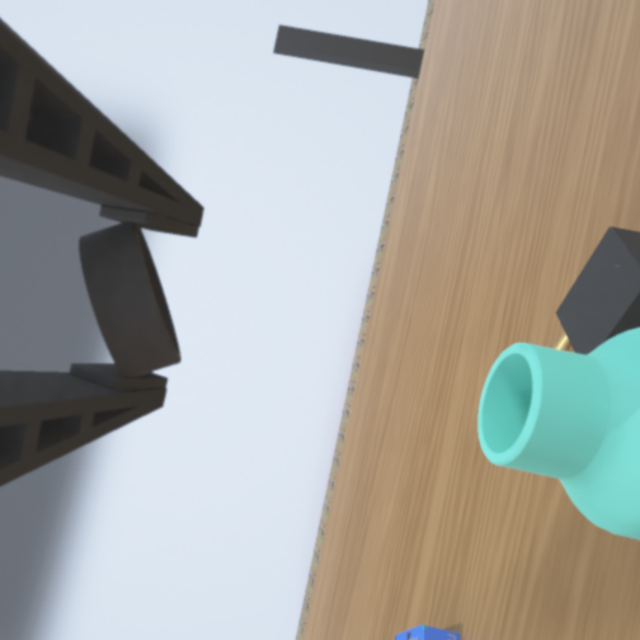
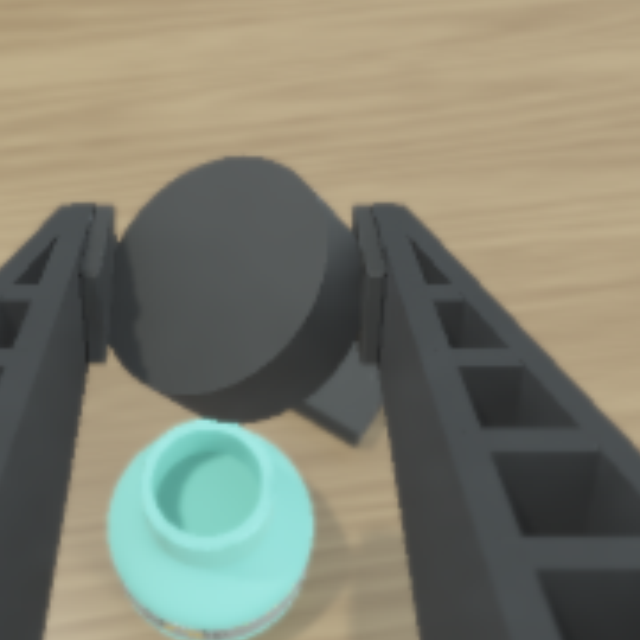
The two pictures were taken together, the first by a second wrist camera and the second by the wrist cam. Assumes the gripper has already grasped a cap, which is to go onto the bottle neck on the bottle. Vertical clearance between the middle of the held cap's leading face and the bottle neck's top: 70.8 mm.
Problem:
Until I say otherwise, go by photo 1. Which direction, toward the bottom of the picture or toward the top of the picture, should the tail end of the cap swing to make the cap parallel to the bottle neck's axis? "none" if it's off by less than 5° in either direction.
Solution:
up
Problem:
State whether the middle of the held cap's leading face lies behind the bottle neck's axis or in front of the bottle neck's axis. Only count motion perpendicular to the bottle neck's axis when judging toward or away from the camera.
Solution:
in front
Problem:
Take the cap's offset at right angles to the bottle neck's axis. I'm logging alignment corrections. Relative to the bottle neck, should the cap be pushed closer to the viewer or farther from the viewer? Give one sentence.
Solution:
It should be pushed farther from the viewer.
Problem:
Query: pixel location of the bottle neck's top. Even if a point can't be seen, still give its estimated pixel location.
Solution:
x=505, y=402
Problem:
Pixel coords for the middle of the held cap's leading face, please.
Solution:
x=159, y=291
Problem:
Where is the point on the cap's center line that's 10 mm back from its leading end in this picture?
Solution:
x=111, y=306
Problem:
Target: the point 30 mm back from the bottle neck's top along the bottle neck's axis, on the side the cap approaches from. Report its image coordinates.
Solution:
x=352, y=370
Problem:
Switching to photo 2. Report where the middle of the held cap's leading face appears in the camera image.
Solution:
x=255, y=307
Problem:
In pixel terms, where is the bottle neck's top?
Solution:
x=207, y=481
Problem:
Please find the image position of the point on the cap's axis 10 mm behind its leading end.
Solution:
x=214, y=274
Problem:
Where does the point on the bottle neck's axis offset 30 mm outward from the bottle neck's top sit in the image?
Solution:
x=202, y=418
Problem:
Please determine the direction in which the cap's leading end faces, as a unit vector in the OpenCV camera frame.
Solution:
[0.49, 0.40, 0.77]
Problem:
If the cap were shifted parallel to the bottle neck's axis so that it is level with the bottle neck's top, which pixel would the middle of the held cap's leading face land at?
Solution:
x=250, y=492
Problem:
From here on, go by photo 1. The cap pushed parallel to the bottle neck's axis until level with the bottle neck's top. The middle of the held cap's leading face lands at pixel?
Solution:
x=520, y=365
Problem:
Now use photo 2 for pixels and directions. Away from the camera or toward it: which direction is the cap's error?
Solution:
Toward the camera.
